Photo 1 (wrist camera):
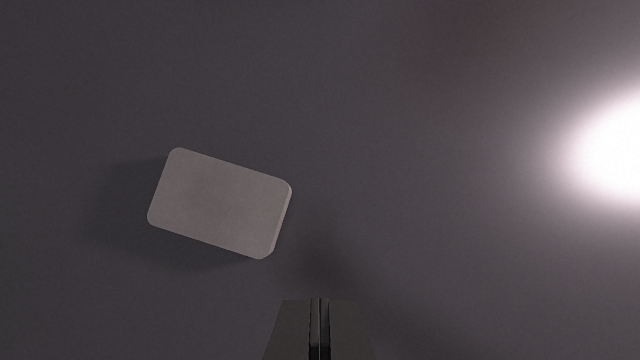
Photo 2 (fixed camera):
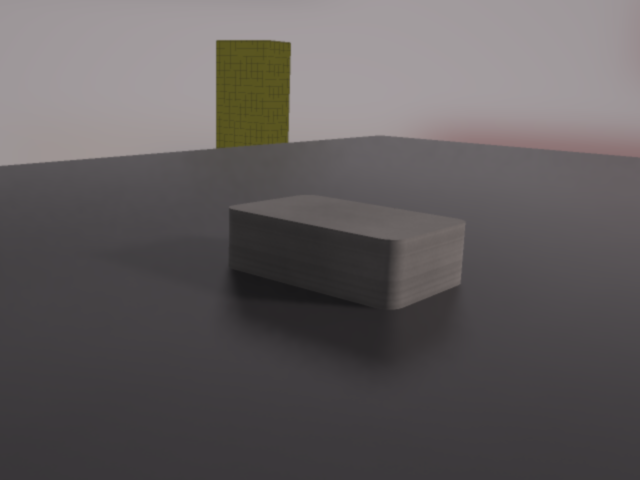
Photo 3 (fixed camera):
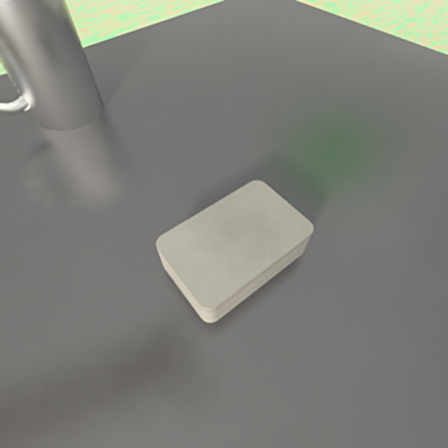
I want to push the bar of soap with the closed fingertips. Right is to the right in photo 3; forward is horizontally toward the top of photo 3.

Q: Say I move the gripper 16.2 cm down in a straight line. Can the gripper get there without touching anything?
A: Yes
